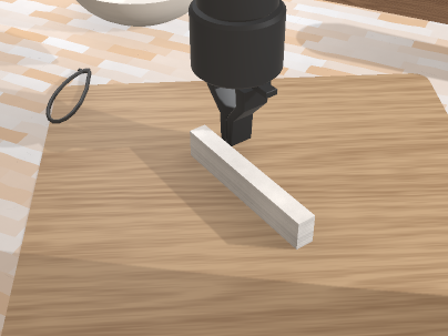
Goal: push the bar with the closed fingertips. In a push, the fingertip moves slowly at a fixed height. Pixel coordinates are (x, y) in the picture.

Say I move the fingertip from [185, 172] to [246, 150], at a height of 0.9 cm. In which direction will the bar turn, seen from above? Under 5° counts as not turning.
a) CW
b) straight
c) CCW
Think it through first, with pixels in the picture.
In the picture, it goes mostly right.
The center of mass is at [247, 182]. Projected to the push's height, it's at [247, 187].
The push's line passes above the center of mass.
Pushing right, above the center of mass, turns it clockwise.
Answer: a
